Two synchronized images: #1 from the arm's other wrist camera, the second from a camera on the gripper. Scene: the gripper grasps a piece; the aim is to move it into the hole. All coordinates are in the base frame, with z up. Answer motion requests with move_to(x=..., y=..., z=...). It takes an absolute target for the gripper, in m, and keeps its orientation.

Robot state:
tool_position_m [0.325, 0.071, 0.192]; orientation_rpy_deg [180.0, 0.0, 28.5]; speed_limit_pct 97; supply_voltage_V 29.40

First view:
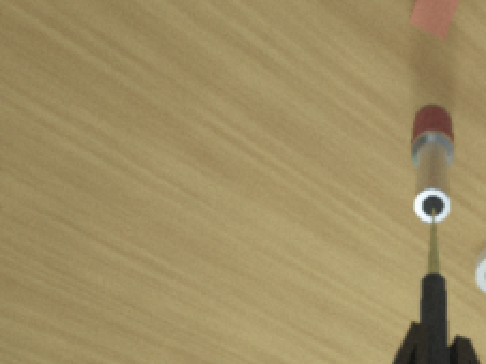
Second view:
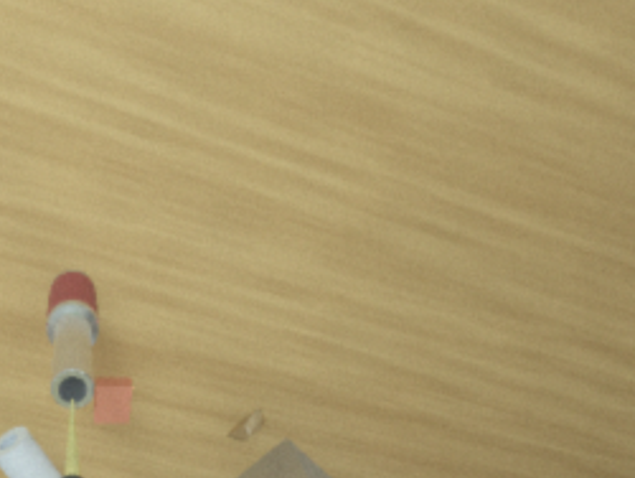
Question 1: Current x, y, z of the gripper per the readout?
[0.325, 0.071, 0.192]
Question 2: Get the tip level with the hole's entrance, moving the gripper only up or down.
move_to(x=0.325, y=0.071, z=0.187)
